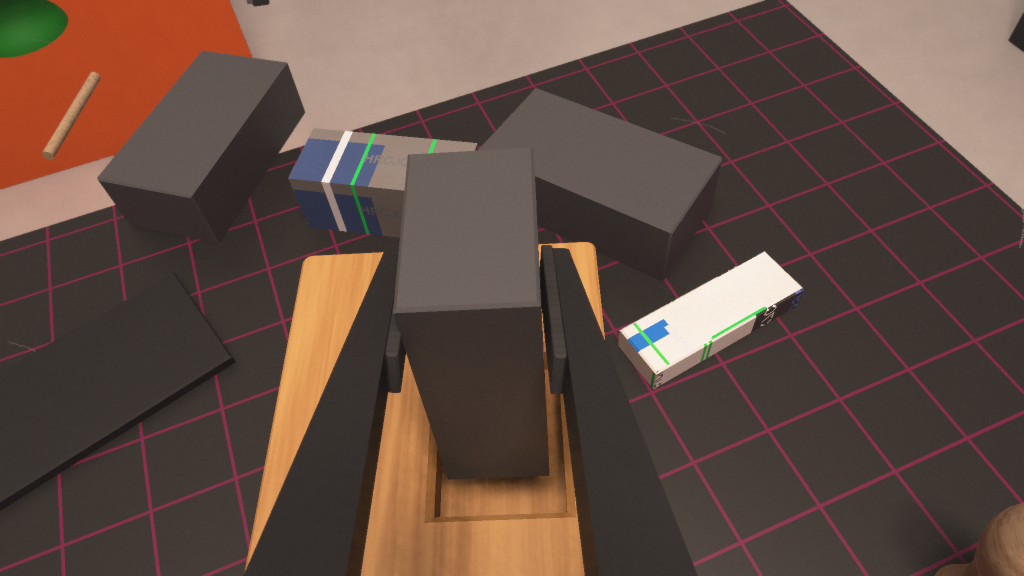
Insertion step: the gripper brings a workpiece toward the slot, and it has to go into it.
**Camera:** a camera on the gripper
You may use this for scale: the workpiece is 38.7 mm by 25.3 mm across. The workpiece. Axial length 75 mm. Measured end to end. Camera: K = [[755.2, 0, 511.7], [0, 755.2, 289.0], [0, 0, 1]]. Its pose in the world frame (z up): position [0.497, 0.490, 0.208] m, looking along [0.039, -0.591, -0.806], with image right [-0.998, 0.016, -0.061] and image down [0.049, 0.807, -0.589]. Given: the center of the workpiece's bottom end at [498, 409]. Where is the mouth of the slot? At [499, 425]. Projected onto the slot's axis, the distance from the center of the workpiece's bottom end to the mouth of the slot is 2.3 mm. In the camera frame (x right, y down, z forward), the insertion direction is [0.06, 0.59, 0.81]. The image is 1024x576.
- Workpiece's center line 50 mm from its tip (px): [480, 299]
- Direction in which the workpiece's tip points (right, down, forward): [0.06, 0.59, 0.81]
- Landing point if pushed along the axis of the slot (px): [499, 413]

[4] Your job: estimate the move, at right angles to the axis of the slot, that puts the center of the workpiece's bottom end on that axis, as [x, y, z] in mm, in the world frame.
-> [0.0, 3.7, 0.0]

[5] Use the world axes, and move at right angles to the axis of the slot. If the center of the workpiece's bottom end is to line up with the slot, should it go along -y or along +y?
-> +y

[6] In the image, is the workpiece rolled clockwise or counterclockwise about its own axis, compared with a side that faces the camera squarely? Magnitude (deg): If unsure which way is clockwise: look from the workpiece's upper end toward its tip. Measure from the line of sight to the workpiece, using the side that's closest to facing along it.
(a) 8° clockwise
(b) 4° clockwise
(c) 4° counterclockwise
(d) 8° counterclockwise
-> a

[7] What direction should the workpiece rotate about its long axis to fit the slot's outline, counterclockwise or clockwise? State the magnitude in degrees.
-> 0°

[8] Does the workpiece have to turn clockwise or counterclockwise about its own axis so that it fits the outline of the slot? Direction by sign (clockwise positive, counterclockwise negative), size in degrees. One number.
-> 0

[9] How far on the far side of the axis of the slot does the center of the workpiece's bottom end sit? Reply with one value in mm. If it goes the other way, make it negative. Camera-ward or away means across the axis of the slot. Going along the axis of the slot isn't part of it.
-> 3.7

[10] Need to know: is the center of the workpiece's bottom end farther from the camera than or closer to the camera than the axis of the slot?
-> Farther

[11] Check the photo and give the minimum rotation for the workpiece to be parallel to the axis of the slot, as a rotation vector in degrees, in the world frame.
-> [0, 0, 0]
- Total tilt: 0°
